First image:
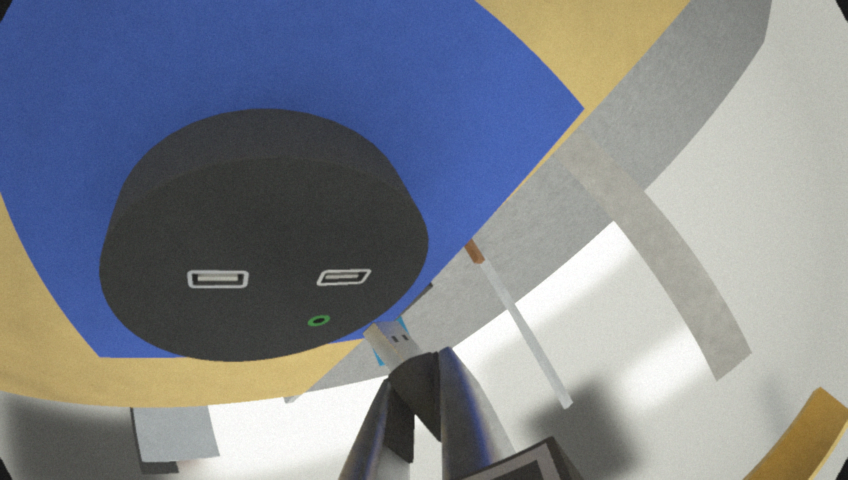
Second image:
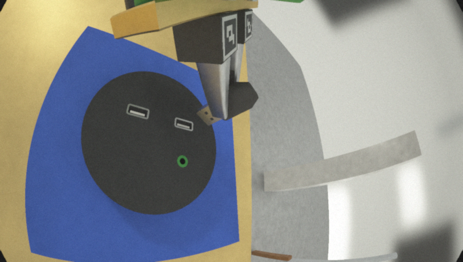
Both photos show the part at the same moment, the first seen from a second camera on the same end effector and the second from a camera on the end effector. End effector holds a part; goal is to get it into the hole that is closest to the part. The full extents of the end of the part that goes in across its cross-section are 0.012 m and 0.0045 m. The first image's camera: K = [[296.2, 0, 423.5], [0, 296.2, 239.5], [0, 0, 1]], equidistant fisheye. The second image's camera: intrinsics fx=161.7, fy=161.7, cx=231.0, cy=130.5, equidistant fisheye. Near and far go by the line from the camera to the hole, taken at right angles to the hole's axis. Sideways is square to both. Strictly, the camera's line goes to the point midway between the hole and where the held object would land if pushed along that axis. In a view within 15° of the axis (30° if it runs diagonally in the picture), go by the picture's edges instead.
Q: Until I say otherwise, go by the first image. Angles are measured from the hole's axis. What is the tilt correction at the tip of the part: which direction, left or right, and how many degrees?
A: Right, 14°
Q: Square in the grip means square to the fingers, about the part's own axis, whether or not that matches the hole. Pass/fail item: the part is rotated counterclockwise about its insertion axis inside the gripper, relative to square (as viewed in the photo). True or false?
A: True
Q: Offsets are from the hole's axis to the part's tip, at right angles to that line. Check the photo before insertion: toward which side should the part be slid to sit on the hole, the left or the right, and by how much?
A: The left, 4 mm
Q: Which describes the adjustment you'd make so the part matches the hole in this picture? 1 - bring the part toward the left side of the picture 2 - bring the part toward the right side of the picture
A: 1
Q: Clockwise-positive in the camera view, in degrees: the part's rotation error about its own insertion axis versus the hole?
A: 25°
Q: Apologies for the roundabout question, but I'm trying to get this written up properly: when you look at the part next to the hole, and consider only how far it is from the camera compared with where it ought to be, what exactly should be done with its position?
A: Move it closer to the camera
